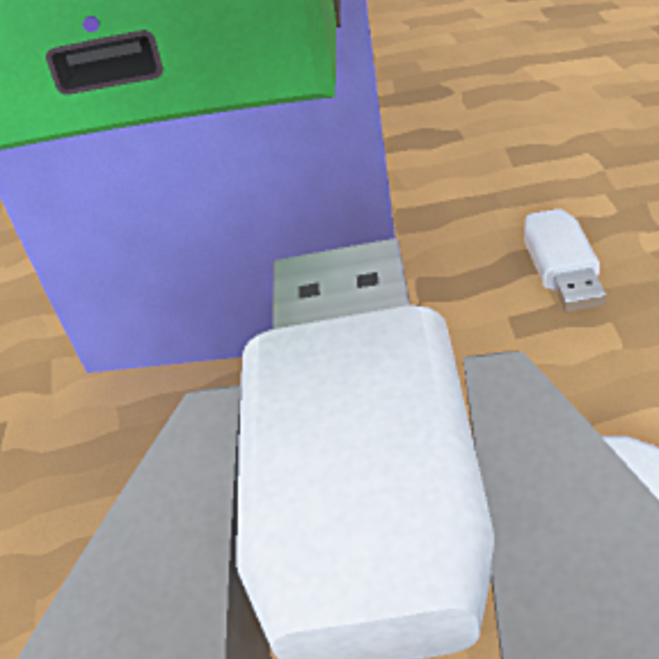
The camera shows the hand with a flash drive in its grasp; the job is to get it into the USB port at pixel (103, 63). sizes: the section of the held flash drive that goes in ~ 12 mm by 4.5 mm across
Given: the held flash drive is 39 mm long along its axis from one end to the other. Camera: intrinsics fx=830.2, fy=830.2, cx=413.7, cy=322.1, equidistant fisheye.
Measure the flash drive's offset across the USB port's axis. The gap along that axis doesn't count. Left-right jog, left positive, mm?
30 mm
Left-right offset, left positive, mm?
-30 mm
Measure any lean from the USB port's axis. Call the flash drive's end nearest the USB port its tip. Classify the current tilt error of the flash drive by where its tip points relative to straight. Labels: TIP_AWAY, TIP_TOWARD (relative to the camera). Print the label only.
TIP_AWAY
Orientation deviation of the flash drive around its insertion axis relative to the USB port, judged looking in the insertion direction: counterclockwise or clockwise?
counterclockwise
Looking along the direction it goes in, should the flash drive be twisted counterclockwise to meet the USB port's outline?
No.
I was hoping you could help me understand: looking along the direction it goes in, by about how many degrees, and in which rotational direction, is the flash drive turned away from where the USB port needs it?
2° counterclockwise
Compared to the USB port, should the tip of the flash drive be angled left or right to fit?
Right.
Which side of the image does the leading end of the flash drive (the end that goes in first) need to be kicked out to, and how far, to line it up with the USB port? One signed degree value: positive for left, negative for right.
-2°
